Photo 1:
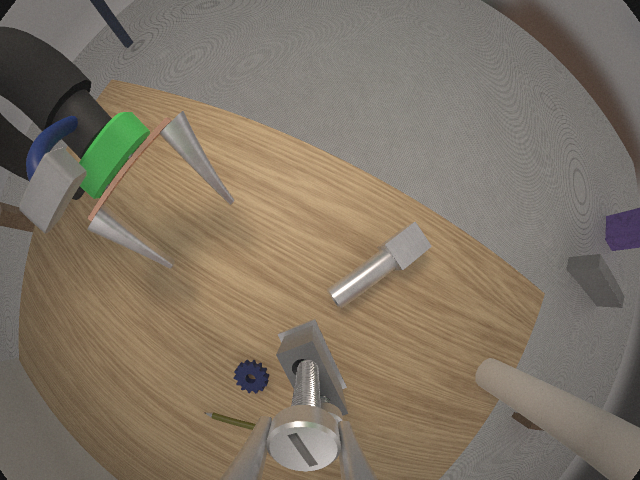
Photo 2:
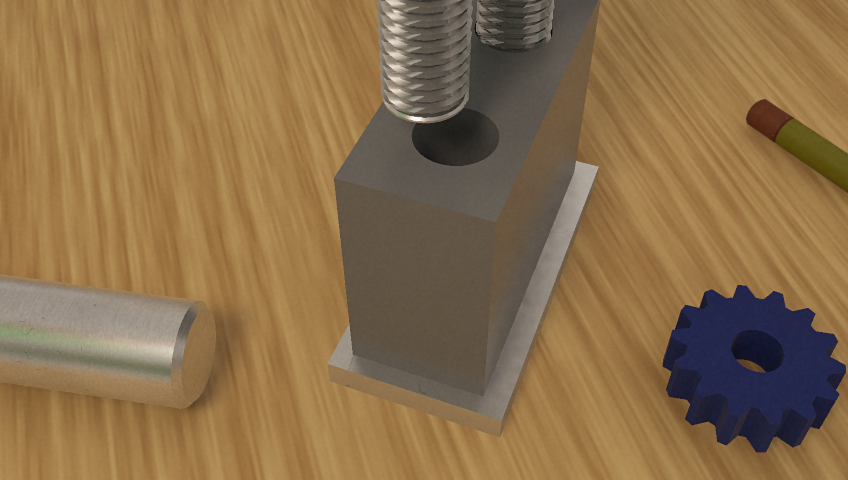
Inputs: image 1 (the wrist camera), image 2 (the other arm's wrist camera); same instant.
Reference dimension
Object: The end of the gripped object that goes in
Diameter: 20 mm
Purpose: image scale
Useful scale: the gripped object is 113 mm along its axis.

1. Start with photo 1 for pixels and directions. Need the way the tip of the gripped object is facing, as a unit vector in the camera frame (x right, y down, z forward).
[-0.02, 0.10, 1.00]

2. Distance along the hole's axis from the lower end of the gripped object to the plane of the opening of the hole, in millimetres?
10.7 mm

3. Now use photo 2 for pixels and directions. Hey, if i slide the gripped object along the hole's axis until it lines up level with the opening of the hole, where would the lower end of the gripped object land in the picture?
(425, 132)

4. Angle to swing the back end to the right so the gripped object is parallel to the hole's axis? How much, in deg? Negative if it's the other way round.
0

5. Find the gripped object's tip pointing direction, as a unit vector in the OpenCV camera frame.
[0.00, 0.67, 0.74]

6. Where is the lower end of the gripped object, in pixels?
(425, 96)

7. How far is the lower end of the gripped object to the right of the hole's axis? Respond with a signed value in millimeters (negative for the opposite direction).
-7.0

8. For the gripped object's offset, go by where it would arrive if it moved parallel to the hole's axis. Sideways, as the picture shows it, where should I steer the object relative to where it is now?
Further right

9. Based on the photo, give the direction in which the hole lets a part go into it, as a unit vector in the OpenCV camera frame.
[0.01, 0.67, 0.74]

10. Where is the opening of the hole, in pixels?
(455, 135)

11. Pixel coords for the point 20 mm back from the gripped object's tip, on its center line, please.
(424, 22)

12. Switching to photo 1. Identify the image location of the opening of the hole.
(302, 368)

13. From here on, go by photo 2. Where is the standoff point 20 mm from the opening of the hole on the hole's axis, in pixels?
(457, 66)

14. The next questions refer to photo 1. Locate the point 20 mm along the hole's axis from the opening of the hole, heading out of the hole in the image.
(301, 377)

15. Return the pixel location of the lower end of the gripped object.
(308, 369)

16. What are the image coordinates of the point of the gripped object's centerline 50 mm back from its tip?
(306, 395)

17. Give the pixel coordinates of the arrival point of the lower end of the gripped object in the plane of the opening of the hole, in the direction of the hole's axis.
(308, 364)

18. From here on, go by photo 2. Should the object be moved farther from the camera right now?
No

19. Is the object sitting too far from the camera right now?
Yes
